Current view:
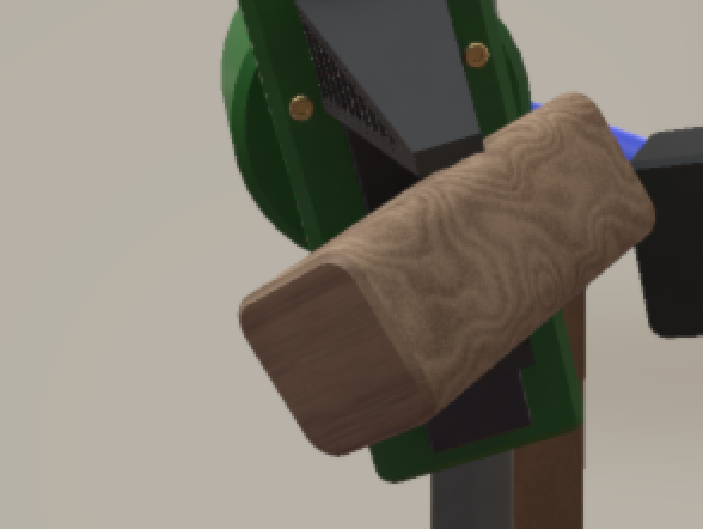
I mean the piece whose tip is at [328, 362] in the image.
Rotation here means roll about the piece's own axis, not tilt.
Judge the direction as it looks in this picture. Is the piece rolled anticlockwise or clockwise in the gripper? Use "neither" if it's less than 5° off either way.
Anticlockwise

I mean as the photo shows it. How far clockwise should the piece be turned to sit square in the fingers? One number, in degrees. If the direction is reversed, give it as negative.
20

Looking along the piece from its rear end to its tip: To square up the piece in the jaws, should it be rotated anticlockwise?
Yes

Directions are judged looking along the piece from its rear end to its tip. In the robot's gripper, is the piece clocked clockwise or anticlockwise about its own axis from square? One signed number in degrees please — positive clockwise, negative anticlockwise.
20
